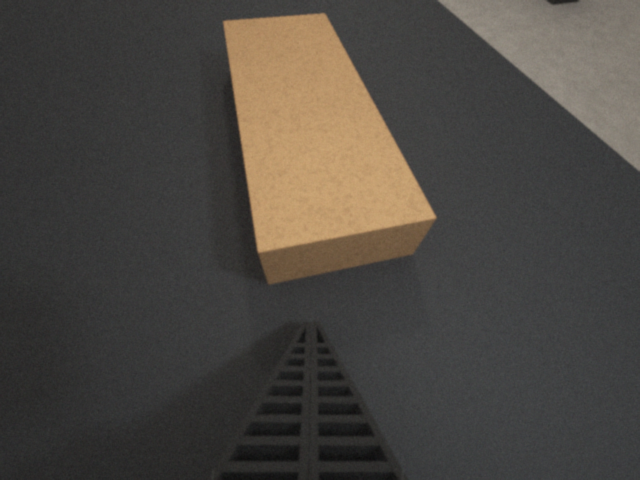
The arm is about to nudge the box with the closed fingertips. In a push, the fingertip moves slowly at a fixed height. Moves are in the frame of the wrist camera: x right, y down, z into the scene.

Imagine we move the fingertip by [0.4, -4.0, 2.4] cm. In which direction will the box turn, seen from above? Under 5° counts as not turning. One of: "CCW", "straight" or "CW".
straight

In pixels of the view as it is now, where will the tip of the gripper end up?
[320, 239]
